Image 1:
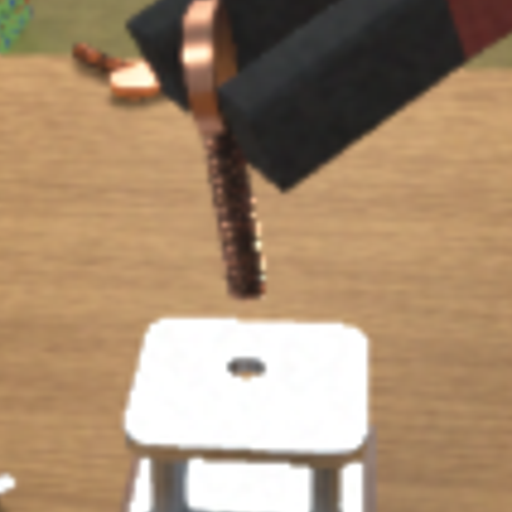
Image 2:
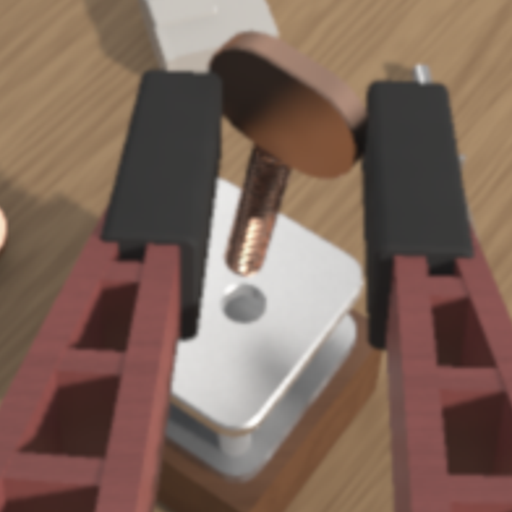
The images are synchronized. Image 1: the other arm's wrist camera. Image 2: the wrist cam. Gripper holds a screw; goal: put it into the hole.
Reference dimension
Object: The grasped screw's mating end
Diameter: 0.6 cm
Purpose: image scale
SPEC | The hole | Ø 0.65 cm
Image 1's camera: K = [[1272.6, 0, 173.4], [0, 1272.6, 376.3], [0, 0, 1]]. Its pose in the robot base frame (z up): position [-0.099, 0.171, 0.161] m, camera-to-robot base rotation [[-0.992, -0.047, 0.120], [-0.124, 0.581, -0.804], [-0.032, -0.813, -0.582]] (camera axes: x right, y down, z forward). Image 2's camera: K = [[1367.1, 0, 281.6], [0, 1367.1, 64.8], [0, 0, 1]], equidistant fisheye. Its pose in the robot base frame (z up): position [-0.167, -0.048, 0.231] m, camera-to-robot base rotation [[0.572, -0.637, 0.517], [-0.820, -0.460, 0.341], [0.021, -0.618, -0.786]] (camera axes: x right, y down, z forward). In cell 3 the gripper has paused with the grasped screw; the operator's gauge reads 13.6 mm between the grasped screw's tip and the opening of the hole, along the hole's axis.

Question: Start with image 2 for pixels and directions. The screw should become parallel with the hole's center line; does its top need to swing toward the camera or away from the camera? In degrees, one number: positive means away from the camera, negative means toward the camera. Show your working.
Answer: Lower end at [243, 260]
30 mm back along its center line: [280, 130]
If it were straight, that would be at [242, 141]
The difference has a component of 13.3 px away from the camera
At about 6.44 px/mm, that's 13.3 / 6.44 = 2.1 mm
Its top leans asin(2.1 / 30) = 4° that way, so its lower end points toward the camera
So: -4
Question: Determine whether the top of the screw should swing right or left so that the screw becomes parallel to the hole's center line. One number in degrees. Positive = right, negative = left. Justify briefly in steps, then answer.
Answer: Lower end at [243, 260]
30 mm back along its center line: [280, 130]
If it were straight, that would be at [242, 141]
The difference has a component of 37.7 px right
At about 7.89 px/mm, that's 37.7 / 7.89 = 4.8 mm
Its top leans asin(4.8 / 30) = 9° that way, so its lower end points left
So: -9
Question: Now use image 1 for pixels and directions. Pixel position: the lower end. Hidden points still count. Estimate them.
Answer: [247, 292]
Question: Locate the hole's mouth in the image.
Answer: [246, 367]
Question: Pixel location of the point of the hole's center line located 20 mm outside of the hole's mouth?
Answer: [246, 255]
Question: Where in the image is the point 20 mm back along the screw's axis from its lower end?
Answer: [227, 167]
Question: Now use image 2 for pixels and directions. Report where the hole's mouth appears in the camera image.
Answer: [243, 303]
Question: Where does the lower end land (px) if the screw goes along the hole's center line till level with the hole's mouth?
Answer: [243, 304]
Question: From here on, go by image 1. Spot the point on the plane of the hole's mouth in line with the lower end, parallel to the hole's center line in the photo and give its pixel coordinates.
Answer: [247, 367]
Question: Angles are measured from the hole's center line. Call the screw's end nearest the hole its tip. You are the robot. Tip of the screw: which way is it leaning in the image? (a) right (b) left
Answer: a
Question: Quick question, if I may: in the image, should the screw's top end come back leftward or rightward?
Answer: It should come back 8° rightward.
